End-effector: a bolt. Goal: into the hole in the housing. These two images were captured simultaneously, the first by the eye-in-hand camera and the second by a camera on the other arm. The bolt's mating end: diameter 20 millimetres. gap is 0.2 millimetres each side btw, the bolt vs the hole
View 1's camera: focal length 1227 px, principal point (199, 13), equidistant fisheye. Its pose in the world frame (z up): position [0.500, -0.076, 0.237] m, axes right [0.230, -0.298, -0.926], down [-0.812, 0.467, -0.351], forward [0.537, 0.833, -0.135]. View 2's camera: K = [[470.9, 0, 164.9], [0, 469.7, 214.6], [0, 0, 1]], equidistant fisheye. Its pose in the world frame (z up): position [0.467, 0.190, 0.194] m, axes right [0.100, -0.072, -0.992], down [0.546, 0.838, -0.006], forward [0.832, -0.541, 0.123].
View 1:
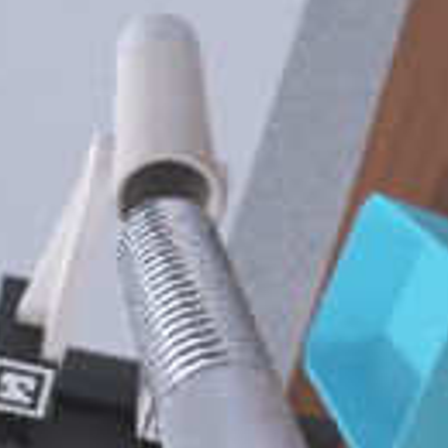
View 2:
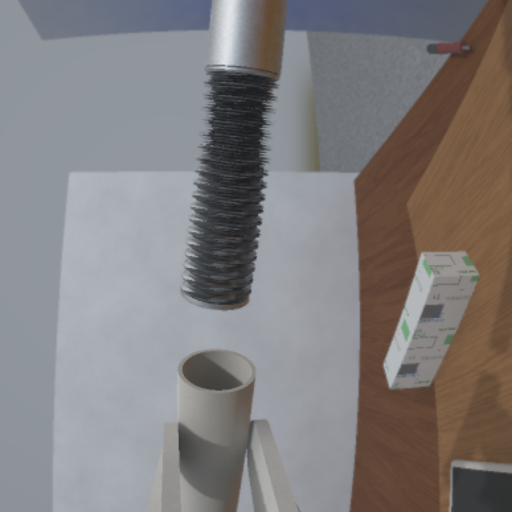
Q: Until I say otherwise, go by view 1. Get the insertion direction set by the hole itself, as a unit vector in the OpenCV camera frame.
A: [-0.05, -0.32, 0.95]
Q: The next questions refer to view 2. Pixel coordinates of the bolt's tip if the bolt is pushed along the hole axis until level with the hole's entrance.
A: (211, 364)
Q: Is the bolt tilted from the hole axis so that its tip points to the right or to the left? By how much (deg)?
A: 5 deg left
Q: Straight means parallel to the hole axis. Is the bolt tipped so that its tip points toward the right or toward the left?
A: Its tip points toward the left.
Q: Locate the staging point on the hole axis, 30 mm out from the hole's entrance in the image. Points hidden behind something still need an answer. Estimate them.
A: (222, 276)
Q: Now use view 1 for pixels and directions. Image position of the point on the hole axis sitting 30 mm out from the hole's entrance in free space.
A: (170, 276)
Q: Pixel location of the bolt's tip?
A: (166, 241)
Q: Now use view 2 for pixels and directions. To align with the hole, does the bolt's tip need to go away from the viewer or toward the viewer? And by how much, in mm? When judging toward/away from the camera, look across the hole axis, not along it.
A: 3 mm toward
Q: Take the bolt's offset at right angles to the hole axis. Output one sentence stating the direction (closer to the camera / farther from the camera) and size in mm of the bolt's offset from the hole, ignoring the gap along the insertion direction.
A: The bolt is 3 mm farther from the camera.
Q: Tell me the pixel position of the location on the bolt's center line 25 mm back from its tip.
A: (226, 208)
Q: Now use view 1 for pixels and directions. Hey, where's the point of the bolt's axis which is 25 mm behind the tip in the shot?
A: (186, 305)
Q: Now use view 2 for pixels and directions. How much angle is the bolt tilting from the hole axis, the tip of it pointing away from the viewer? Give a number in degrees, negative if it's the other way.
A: -5
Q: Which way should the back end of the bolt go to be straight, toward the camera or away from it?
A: Toward the camera, by 5°.
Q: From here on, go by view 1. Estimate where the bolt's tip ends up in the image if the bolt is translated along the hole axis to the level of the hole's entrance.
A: (163, 189)
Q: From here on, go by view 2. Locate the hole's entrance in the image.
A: (217, 369)
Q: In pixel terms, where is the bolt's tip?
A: (214, 297)
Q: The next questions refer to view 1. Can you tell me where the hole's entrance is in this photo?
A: (166, 203)
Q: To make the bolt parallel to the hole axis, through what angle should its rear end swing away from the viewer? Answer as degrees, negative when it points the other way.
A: 2
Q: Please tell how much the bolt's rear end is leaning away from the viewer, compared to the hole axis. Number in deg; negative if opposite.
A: -2
